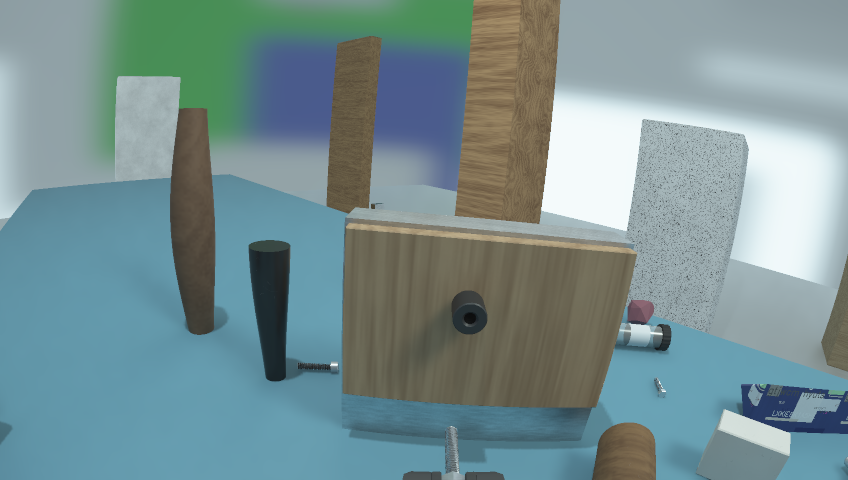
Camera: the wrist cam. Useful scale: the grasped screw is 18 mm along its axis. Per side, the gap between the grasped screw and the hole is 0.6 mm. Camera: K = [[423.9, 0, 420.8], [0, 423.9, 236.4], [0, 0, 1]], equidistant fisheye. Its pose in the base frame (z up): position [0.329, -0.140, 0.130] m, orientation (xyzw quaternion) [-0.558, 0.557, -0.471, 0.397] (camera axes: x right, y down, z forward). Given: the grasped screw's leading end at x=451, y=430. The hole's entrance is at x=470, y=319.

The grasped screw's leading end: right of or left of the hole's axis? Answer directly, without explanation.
left

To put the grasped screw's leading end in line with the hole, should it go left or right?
right

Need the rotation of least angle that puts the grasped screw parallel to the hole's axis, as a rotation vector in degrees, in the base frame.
[0, 2, 0]

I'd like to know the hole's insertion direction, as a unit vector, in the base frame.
[1.00, -0.09, 0.00]

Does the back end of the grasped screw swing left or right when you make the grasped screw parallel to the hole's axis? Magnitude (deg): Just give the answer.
right, 1 degree

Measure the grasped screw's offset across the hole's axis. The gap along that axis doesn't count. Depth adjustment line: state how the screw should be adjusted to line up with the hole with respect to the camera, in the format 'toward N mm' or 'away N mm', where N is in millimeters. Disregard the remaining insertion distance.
toward 3.4 mm

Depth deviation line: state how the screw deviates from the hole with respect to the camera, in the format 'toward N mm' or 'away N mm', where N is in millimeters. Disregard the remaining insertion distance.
away 3.4 mm

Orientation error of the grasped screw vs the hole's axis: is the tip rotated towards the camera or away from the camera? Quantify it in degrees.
towards, 2 degrees

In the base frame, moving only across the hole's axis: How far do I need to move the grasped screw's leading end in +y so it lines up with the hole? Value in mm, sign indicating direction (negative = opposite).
-7.6

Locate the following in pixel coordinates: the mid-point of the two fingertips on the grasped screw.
x=452, y=478

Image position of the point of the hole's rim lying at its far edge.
x=470, y=325

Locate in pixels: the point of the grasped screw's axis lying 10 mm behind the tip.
x=452, y=460

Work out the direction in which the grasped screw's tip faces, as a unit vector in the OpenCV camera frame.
[0.04, -0.27, 0.96]

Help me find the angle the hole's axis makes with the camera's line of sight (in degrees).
26 degrees

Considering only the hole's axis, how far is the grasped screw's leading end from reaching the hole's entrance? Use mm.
52.6 mm

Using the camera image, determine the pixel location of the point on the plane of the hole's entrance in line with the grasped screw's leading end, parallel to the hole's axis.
x=446, y=331

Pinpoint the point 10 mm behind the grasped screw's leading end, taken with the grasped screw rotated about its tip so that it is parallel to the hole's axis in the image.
x=452, y=459
